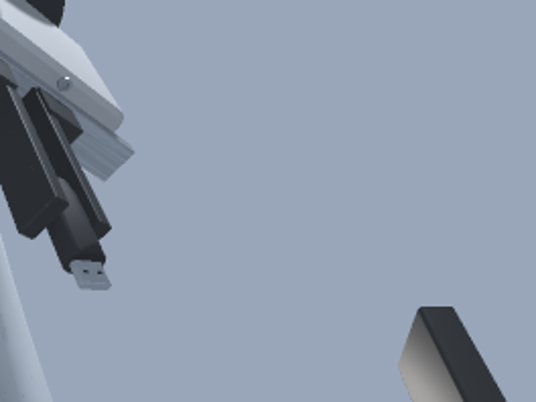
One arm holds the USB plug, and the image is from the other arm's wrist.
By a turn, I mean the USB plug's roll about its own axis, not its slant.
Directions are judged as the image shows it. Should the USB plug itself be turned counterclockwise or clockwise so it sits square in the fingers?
Clockwise
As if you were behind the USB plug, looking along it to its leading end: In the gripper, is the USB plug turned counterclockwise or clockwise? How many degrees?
20.1° clockwise
